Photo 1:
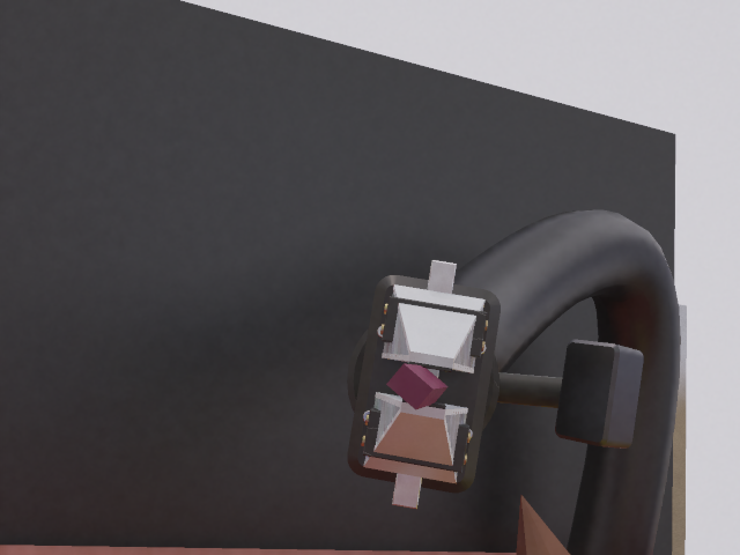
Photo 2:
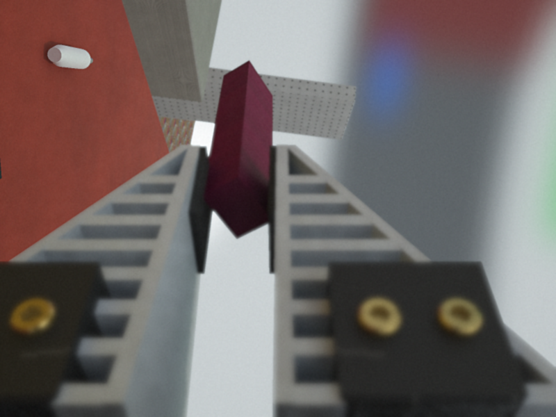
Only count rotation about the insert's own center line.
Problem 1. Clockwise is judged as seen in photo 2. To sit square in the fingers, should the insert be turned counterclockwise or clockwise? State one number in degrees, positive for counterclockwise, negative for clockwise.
-31

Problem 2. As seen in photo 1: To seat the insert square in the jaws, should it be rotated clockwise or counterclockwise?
Counterclockwise

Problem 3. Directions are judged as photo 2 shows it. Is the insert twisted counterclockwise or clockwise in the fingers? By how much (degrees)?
Counterclockwise, 31°

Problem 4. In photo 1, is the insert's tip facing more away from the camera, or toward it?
Toward

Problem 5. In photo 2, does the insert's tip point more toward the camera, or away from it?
Away

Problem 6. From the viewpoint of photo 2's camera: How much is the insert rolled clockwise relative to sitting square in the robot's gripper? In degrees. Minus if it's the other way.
-31
